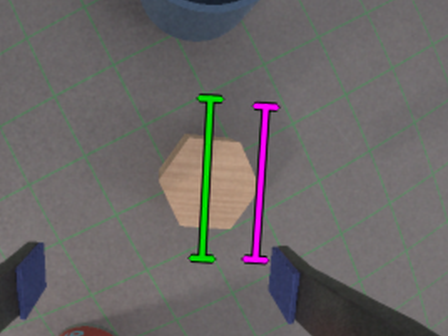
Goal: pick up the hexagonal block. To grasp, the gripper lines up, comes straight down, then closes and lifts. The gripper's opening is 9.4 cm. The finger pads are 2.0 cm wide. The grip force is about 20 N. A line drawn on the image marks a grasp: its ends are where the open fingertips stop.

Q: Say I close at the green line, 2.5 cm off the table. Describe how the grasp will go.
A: It's held firmly, and lifts cleanly.
